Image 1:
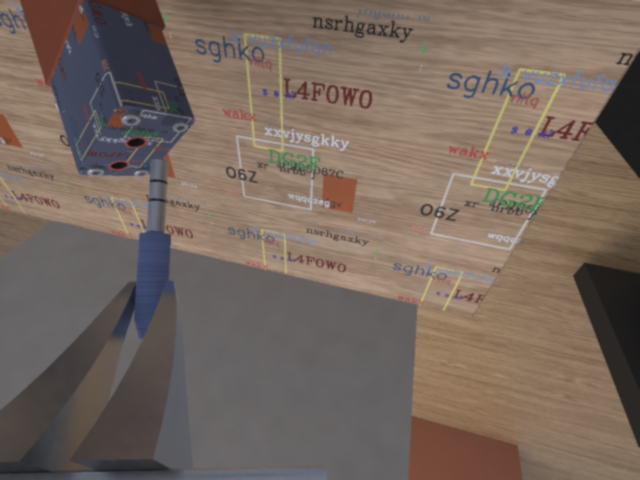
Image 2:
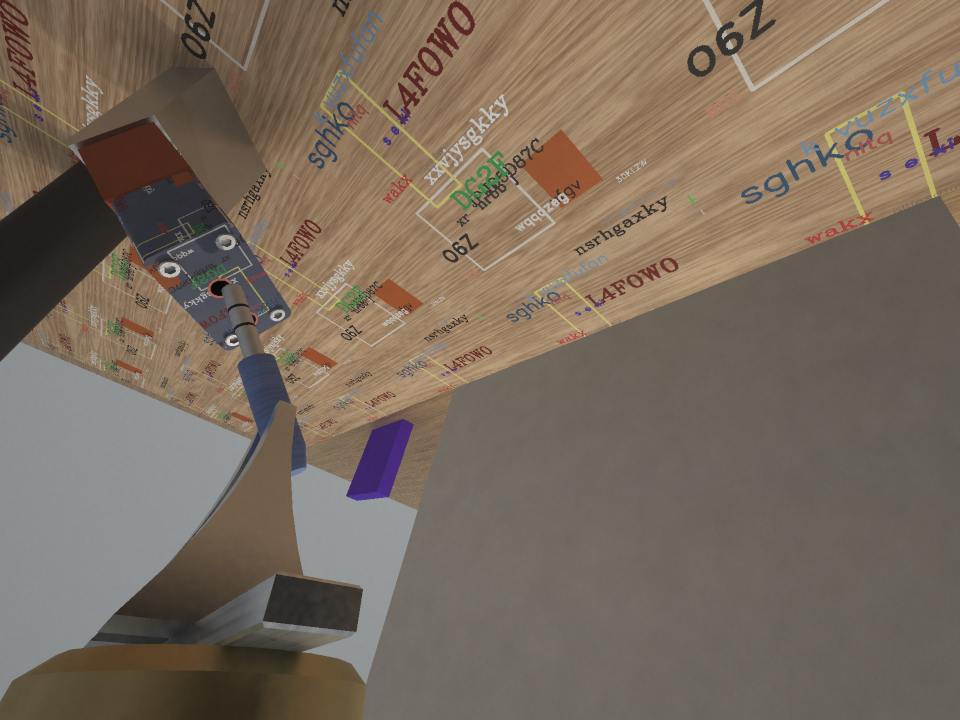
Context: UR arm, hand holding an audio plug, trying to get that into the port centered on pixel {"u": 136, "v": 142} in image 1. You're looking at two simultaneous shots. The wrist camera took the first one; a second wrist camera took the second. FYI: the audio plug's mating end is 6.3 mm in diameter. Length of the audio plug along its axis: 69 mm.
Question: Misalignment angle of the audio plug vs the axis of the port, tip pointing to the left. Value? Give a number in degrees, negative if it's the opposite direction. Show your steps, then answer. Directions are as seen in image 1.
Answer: Tip at (159, 159)
50 mm back along its center line: (152, 286)
If it were straight, that would be at (201, 277)
The difference has a component of 49.5 px to the left
At about 2.88 px/mm, that's 49.5 / 2.88 = 17.2 mm
Its back end leans asin(17.2 / 50) = 20° that way, so its tip points to the right
Answer: -20

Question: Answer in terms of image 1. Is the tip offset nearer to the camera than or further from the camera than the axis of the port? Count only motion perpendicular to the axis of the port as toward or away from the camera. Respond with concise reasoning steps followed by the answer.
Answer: Image 1: tip at (159, 159), port at (136, 142)
Image 2: tip at (231, 287), port at (220, 288)
Let g be the gap along the axis, d the offset away from image 1's camera, and s the offset to the right in image 1
s ≈ 6.2 mm
In image 1 it looks 7.9 mm out along the axis: 0.86 g + 0.5 d - 0.01 s = 7.9
In image 2 it looks 2.9 mm across the axis (right is positive): 0.59 d + 0.81 s = 2.9
Solving: g = 11.3 mm, d = -3.6 mm
Answer: nearer
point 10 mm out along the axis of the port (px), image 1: (143, 164)
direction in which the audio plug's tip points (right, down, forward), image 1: [-0.01, -0.99, 0.14]
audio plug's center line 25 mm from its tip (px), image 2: (252, 349)
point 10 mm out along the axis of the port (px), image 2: (230, 303)
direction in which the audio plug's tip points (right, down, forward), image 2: [-0.44, -0.85, 0.28]
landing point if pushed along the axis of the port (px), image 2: (219, 271)
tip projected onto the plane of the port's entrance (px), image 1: (151, 135)

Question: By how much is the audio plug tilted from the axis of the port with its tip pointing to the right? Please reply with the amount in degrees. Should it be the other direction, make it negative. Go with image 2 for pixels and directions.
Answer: 12

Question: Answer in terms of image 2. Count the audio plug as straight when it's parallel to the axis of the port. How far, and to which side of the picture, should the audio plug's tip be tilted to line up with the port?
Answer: 12° to the left
